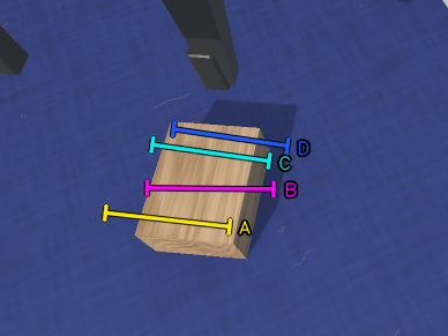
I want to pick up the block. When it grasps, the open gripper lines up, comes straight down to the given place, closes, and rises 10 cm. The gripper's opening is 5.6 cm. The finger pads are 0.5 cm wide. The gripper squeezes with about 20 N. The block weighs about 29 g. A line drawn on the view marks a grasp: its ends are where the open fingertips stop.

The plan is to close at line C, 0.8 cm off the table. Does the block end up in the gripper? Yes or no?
Yes
